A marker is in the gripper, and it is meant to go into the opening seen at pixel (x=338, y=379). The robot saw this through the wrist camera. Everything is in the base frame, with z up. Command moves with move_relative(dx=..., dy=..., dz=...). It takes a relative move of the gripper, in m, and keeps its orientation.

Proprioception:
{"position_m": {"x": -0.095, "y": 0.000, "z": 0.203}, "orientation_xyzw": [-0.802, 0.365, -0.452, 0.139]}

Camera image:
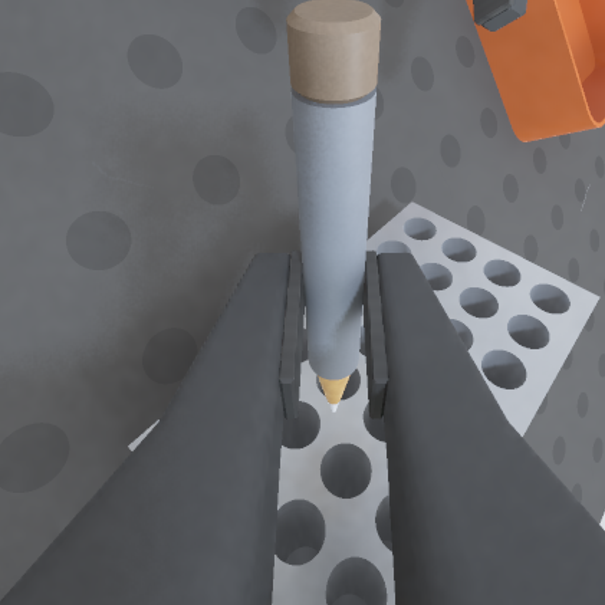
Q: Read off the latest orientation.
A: [-0.802, 0.365, -0.452, 0.139]
